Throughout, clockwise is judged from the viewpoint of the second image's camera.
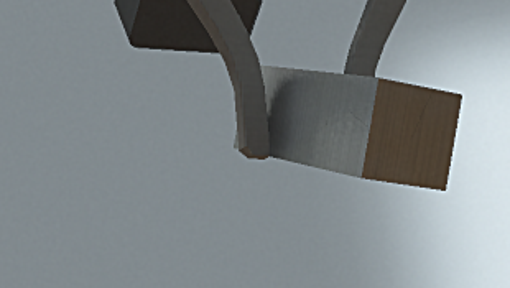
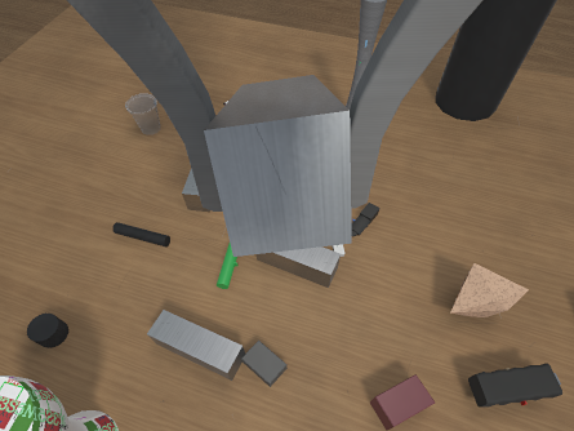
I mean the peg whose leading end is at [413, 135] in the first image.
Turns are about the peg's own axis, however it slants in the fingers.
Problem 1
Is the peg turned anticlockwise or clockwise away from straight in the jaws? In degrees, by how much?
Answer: 5.6 degrees anticlockwise
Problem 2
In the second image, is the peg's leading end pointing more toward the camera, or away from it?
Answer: Away
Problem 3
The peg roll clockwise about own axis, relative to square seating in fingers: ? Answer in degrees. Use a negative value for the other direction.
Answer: -5.6
